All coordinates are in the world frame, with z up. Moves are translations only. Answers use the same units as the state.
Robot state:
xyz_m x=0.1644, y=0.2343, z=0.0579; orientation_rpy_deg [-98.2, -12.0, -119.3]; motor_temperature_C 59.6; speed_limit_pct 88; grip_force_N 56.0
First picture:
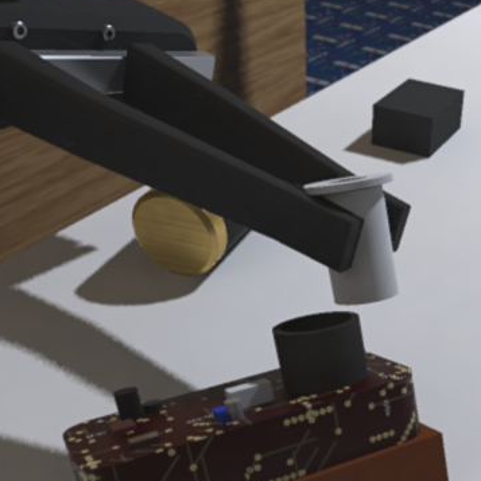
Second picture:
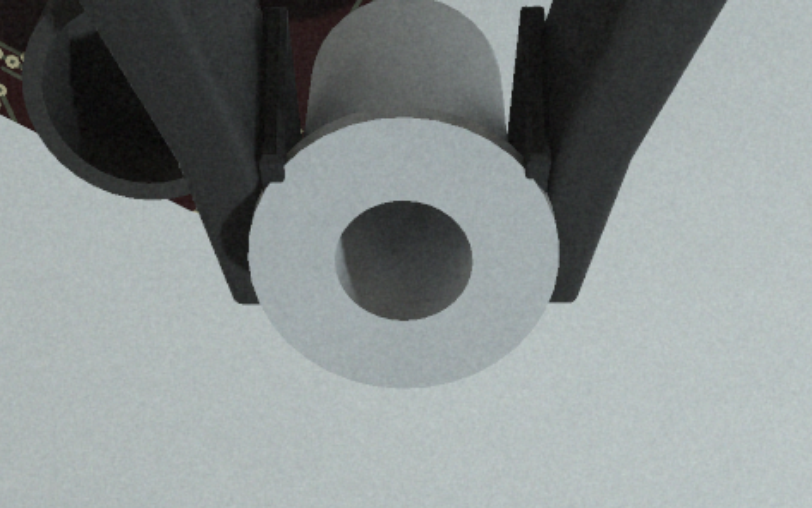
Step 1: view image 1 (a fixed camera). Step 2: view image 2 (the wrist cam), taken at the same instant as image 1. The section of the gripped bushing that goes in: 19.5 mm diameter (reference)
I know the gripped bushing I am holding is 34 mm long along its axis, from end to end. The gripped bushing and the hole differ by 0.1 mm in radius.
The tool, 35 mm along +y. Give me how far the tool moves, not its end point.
x=0.0000, y=0.0350, z=0.0000
